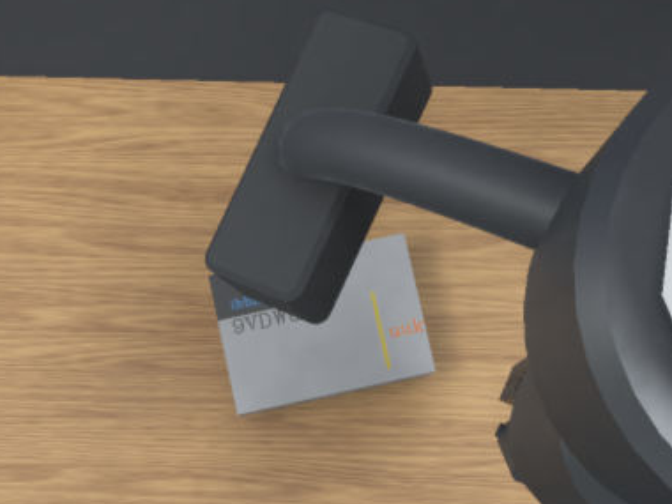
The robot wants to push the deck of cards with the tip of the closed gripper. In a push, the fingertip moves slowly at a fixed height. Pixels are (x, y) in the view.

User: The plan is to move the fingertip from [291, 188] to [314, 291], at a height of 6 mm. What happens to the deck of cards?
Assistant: It slides along with almost no turn.
